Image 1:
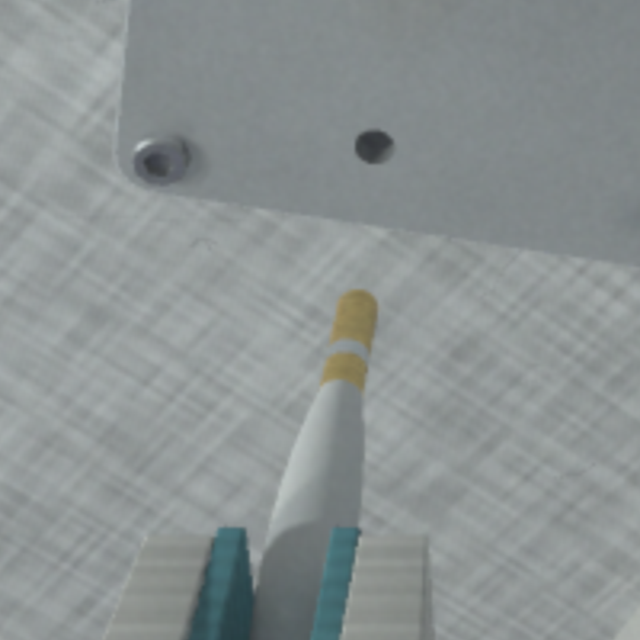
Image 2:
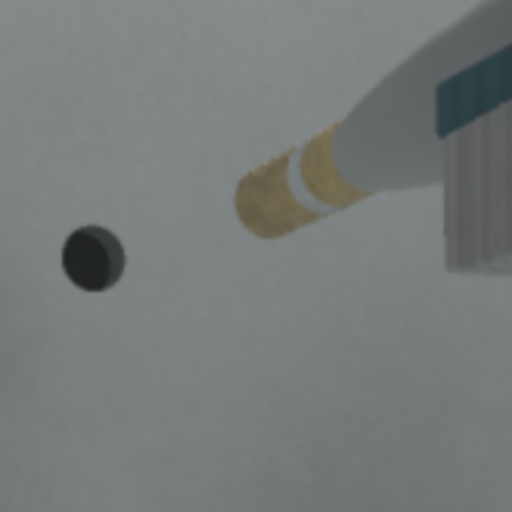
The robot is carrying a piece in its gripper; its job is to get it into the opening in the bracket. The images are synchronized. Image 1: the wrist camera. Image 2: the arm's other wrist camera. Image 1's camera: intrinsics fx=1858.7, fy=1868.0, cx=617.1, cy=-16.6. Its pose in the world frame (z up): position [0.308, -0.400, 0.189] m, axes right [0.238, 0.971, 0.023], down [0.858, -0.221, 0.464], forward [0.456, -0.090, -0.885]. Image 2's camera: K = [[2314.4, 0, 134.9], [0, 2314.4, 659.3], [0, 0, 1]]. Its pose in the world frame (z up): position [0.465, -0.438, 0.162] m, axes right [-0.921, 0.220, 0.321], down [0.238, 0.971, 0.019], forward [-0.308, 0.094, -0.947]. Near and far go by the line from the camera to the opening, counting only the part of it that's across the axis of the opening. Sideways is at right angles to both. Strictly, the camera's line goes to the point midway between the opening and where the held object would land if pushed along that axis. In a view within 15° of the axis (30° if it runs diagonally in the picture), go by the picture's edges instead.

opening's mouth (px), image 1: (374, 147)
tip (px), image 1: (358, 305)
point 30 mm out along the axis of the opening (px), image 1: (346, 313)
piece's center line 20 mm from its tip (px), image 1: (330, 445)
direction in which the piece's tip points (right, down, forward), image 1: [0.00, -0.46, 0.89]
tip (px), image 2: (267, 203)
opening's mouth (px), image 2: (93, 258)
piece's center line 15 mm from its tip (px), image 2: (380, 145)
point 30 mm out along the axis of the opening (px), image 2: (257, 180)
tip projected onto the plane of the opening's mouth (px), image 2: (103, 276)
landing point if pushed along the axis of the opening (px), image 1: (384, 141)
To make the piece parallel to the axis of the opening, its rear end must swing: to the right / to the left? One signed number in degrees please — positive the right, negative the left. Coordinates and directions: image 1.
1.3
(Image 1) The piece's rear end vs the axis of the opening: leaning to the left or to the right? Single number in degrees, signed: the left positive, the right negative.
1.3
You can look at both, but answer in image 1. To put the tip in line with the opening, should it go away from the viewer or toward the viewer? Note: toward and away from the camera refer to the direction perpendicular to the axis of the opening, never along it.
away
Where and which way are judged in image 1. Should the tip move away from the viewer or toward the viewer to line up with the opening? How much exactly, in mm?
1.0 mm away
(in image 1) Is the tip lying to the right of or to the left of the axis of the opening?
right
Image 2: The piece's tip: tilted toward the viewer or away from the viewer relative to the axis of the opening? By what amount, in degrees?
0.6° toward
